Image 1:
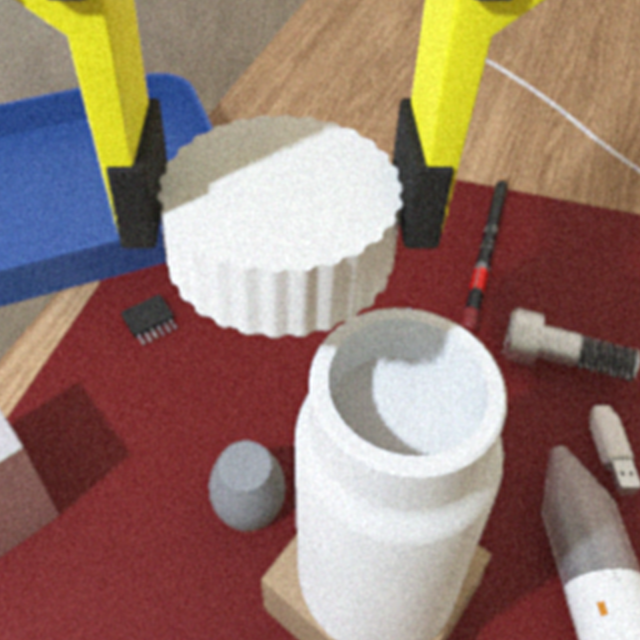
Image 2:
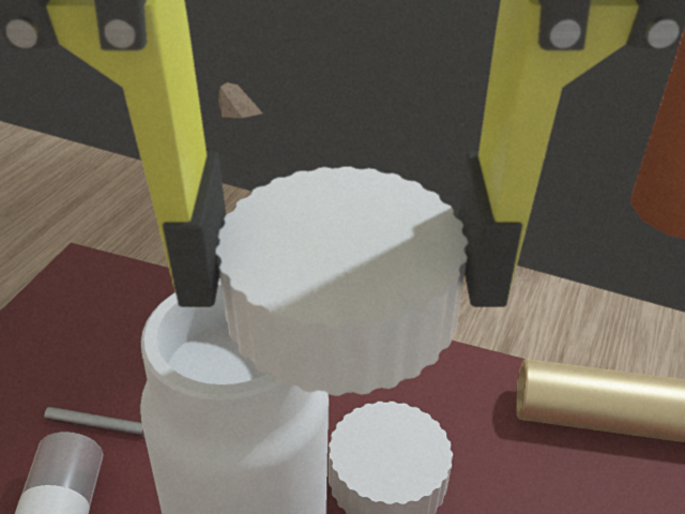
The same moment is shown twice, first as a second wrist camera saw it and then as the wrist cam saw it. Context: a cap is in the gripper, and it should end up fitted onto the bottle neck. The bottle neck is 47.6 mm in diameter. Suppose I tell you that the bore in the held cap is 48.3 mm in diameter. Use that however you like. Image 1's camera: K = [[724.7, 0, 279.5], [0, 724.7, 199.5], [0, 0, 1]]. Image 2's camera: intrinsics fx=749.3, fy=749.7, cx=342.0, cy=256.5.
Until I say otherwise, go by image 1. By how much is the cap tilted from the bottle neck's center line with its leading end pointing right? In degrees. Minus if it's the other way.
-1

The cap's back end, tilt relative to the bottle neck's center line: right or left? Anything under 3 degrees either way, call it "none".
none

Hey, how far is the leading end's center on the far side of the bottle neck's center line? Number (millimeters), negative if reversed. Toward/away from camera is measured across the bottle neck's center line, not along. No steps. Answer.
+15.8

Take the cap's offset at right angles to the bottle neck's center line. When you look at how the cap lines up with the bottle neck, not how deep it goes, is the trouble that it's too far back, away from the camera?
Yes

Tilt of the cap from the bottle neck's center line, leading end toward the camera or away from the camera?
toward

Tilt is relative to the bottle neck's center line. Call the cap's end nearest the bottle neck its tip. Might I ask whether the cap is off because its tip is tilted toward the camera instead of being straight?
Yes

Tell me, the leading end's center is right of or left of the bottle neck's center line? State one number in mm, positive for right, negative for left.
-32.2

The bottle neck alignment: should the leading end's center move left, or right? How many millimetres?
32.2 mm right
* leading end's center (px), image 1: [280, 248]
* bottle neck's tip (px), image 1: [407, 382]
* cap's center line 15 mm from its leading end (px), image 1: [280, 200]
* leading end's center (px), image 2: [342, 303]
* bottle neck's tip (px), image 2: [229, 330]
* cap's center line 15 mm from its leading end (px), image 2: [341, 254]
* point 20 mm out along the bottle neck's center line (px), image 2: [223, 275]
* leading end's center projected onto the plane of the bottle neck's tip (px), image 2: [339, 385]
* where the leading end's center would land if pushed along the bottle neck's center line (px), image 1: [283, 321]
